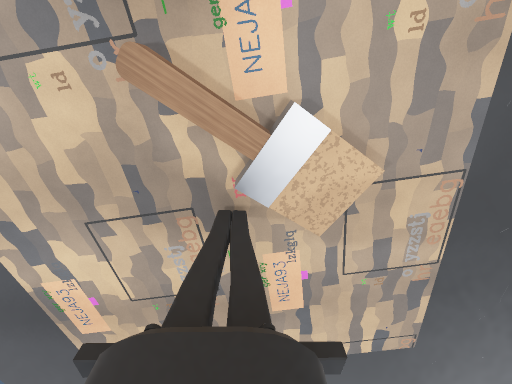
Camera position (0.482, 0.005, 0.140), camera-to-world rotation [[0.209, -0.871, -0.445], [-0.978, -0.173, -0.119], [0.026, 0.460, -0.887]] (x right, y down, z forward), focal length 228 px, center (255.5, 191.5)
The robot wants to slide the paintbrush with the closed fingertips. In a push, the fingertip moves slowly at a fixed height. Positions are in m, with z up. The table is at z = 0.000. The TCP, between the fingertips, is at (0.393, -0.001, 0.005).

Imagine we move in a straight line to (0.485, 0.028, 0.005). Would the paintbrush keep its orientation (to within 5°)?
No
